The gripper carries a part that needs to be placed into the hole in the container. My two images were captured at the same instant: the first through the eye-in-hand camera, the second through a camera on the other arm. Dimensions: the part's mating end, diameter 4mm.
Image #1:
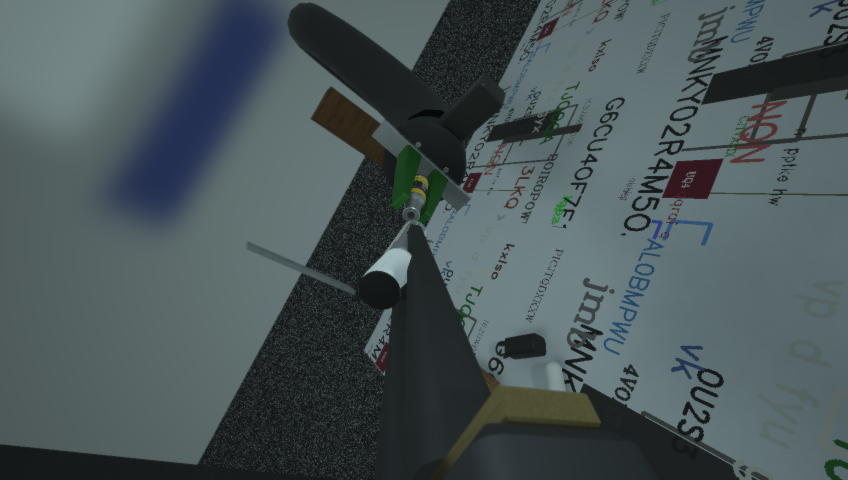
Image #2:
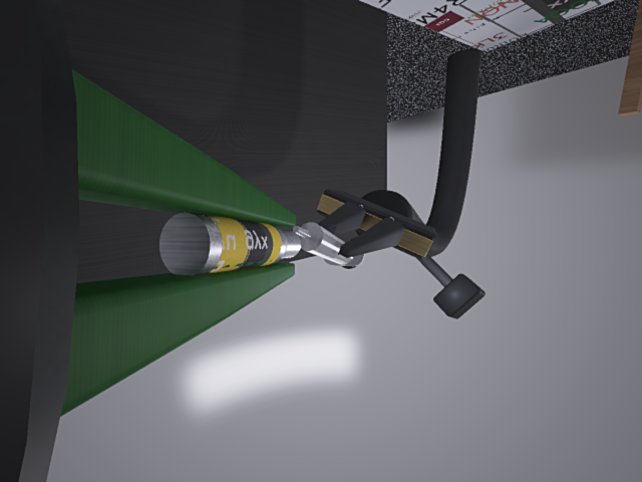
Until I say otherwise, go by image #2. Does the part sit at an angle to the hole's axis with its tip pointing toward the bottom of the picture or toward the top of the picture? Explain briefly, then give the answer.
Tip at (295, 229)
50 mm back along its center line: (332, 248)
If it were straight, that would be at (327, 233)
The difference has a component of 14.6 px toward the bottom of the picture
At about 1.57 px/mm, that's 14.6 / 1.57 = 9.3 mm
Its back end leans asin(9.3 / 50) = 11° that way, so its tip points toward the top of the picture
Answer: up

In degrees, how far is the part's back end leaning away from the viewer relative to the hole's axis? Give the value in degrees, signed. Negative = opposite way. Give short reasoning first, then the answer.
Tip at (295, 229)
50 mm back along its center line: (332, 248)
If it were straight, that would be at (327, 233)
The difference has a component of 6.2 px toward the viewer
At about 1.5 px/mm, that's 6.2 / 1.5 = 4.1 mm
Its back end leans asin(4.1 / 50) = 5° that way, so its tip points away from the viewer
Answer: -5
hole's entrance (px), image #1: (411, 215)
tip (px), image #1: (419, 223)
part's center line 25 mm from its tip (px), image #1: (411, 237)
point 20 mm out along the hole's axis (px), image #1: (407, 230)
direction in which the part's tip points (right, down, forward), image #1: [0.18, -0.36, 0.91]
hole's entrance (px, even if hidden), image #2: (288, 244)
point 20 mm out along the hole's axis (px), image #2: (305, 244)
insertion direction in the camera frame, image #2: [-0.31, -0.01, -0.95]
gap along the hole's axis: 4.9 mm
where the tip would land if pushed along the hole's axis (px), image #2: (291, 228)
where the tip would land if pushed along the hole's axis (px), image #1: (419, 220)

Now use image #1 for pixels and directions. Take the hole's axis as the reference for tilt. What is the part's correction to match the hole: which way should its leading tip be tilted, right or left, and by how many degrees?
Left, 7 degrees

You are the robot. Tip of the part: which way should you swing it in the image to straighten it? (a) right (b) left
b
